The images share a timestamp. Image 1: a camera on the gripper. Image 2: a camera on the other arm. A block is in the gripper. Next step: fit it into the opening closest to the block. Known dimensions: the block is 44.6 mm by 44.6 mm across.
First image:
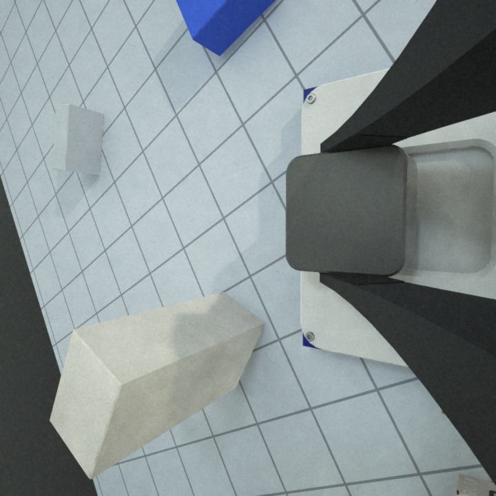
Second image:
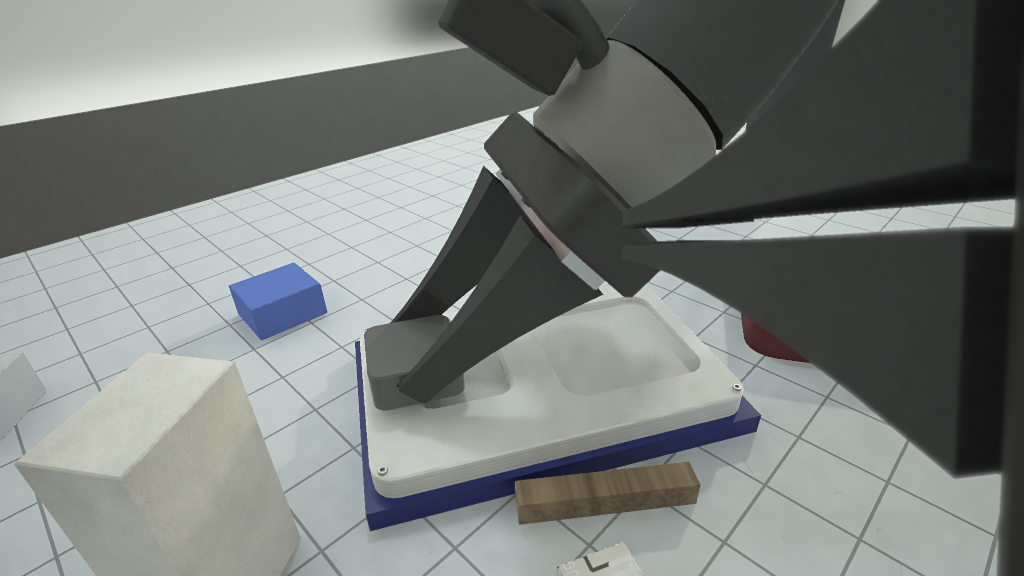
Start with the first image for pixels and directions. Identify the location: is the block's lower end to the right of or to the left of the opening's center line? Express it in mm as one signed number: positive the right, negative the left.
-22.9
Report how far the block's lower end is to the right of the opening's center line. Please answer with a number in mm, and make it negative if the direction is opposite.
-22.9
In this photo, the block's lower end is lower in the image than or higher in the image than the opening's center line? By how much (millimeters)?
lower, 0.9 mm
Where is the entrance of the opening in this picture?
[419, 211]
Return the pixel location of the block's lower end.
[357, 214]
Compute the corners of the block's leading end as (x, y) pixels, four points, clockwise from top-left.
[309, 166], [415, 155], [412, 270], [308, 264]
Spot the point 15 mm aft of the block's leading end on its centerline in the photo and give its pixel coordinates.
[344, 213]
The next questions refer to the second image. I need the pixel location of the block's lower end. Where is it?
[416, 375]
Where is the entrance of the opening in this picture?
[460, 370]
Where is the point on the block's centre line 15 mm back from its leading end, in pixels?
[412, 352]
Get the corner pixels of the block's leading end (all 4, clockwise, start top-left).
[371, 359], [449, 344], [465, 393], [376, 412]
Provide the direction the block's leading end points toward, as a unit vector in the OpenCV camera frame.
[0.03, 0.86, 0.51]
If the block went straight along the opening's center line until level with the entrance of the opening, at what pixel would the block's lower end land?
[416, 379]
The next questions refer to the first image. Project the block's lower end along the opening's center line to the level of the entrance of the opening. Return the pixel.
[359, 214]
